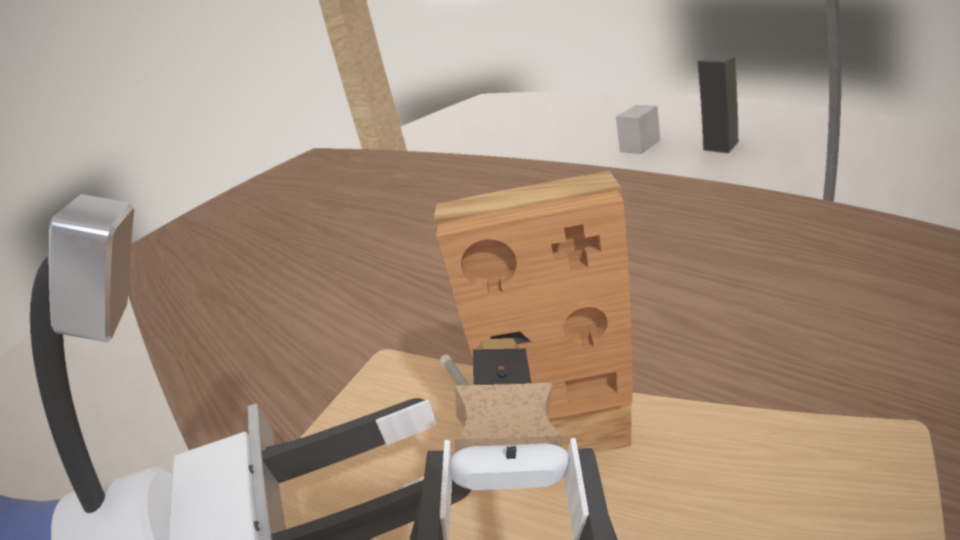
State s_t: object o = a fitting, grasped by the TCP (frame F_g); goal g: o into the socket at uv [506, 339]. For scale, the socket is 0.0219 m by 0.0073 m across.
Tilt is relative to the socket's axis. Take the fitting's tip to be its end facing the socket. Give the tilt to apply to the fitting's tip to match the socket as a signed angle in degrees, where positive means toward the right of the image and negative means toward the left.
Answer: +1.9°
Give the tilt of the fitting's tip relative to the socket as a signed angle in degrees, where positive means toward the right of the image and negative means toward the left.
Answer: -1.9°
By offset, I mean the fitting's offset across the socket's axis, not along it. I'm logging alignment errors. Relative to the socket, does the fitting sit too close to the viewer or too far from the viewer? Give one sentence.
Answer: It sits too close to the viewer.
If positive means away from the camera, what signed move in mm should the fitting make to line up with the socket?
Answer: +16.4 mm
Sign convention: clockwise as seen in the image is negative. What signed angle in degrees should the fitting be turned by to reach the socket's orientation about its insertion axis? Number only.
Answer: 12.2
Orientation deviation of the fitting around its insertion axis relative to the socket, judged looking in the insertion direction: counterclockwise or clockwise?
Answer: clockwise
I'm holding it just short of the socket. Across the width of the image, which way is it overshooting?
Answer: To the left.
